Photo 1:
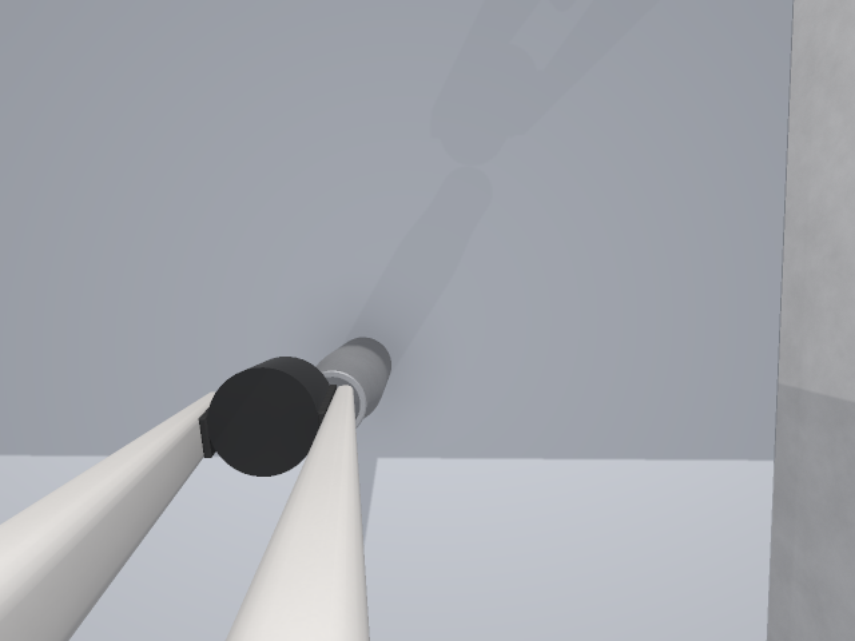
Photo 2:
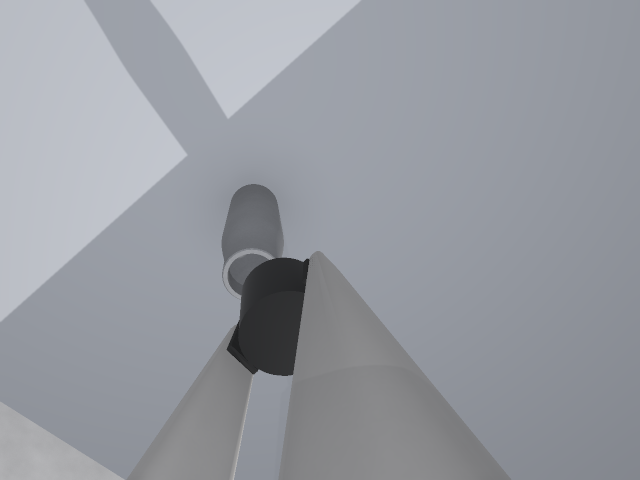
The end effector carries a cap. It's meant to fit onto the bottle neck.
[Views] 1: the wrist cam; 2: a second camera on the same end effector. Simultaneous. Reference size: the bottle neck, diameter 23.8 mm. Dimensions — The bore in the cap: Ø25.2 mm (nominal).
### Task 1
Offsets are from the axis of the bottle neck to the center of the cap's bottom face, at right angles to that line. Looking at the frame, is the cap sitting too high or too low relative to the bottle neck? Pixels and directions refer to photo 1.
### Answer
Too high
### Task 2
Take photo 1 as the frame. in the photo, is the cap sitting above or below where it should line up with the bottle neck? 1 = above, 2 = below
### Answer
1
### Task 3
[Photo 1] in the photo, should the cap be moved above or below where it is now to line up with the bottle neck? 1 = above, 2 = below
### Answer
2
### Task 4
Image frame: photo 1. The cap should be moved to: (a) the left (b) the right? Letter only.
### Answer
b
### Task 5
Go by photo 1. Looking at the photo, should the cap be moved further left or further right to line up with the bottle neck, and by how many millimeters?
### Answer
Further right, 10.2 mm
